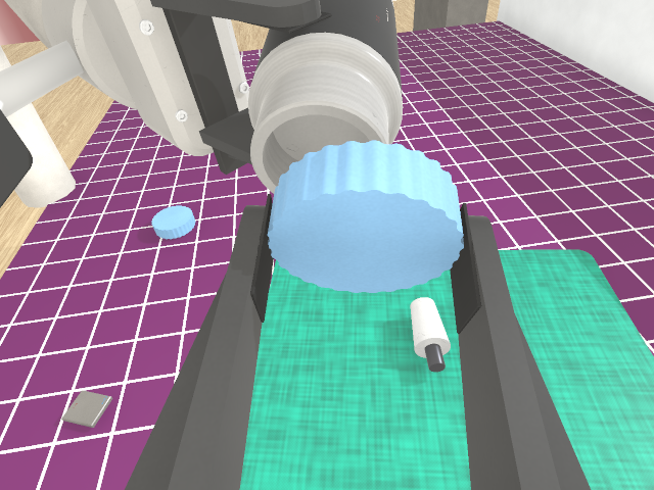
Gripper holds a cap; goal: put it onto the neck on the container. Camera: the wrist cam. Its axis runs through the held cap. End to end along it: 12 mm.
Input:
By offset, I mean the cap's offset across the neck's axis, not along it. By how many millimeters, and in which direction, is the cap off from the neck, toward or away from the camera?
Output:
0.6 mm toward the camera

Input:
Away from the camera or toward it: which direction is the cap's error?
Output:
Toward the camera.

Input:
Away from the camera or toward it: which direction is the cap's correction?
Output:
Away from the camera.

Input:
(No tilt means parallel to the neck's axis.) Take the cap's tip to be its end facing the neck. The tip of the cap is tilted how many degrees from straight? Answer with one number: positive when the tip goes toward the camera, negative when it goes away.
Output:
+6°

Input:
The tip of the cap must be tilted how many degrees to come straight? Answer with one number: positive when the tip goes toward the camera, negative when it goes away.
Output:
-6°

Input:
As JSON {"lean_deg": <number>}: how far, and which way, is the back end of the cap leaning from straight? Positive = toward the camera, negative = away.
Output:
{"lean_deg": -6}

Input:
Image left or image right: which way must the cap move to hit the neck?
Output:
Image left

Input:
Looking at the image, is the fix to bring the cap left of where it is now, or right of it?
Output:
The fix is to bring it left.
